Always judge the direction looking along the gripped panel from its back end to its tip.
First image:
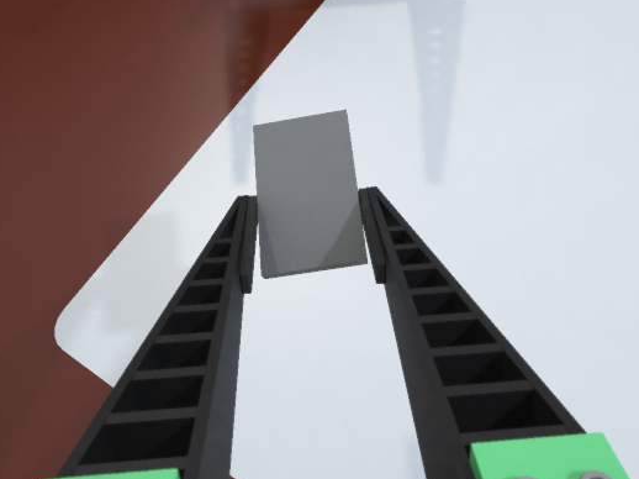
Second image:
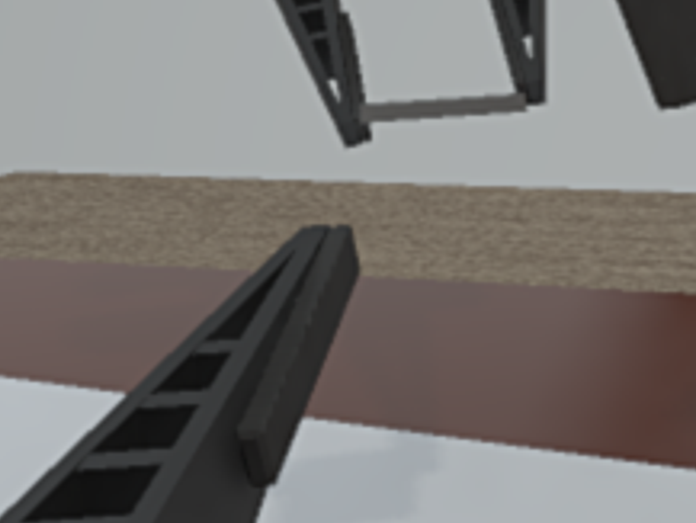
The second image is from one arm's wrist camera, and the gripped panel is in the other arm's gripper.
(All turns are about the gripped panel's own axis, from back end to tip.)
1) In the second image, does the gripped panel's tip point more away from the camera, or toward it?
Toward
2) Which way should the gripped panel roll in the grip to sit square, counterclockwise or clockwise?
Clockwise
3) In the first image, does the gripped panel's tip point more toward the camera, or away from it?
Away
